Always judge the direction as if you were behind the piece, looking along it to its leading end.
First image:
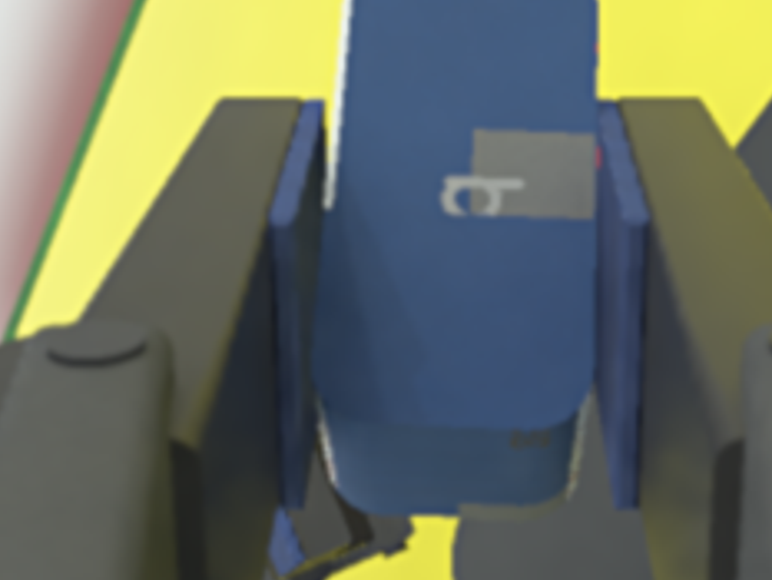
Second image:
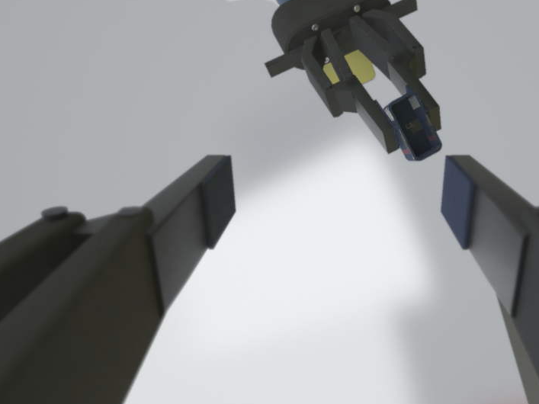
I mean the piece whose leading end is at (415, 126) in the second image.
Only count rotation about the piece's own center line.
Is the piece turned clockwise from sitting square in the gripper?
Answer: Yes
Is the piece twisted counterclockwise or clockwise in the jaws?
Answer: Clockwise
